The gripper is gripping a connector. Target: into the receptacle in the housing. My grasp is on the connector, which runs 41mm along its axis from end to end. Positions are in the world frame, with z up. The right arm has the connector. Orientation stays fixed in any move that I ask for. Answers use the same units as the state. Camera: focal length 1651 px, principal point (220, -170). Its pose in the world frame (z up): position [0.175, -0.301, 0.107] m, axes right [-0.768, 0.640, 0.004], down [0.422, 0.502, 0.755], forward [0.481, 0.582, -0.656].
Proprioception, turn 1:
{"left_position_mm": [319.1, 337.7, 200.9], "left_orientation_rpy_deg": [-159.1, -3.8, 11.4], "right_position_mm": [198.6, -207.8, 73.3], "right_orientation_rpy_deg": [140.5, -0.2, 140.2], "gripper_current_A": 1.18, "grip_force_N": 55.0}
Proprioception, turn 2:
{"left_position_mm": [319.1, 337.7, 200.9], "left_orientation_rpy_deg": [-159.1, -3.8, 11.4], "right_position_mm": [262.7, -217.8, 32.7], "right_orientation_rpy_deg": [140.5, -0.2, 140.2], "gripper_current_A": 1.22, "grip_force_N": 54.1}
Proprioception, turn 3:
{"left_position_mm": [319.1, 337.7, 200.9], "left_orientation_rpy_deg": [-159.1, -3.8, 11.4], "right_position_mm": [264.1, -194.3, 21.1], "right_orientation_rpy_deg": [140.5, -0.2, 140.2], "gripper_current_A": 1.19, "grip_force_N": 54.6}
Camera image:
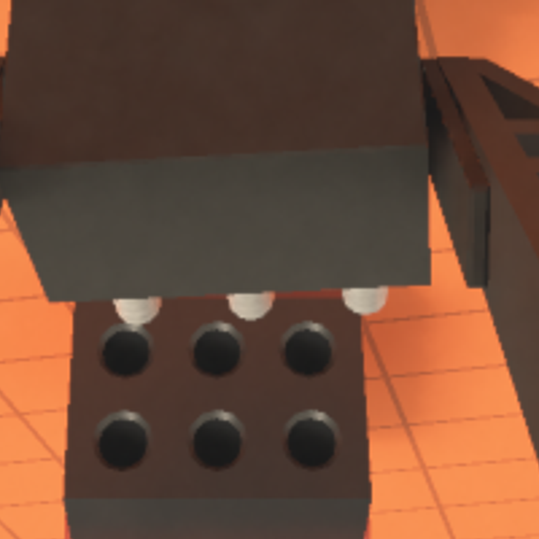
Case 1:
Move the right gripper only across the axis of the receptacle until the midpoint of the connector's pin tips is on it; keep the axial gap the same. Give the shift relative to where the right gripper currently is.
[2.8, -2.3, -2.1]
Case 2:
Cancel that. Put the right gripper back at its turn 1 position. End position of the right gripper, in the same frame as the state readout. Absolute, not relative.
[198.6, -207.8, 73.3]
